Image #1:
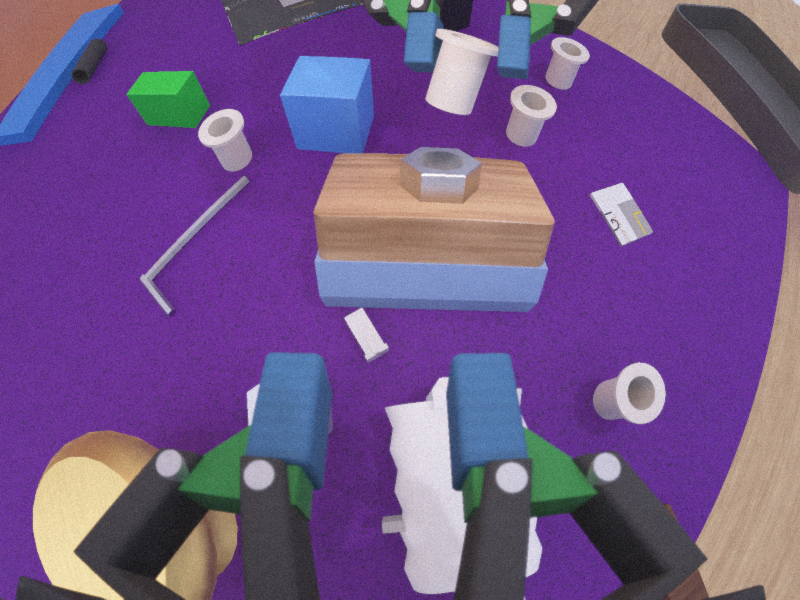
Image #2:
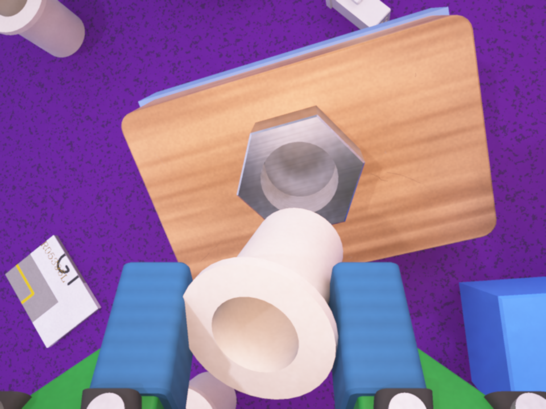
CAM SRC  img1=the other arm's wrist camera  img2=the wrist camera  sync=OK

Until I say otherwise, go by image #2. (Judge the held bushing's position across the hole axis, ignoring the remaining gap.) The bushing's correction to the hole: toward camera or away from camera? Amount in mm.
Toward camera, 7 mm.
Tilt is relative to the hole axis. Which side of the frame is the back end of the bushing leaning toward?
Left
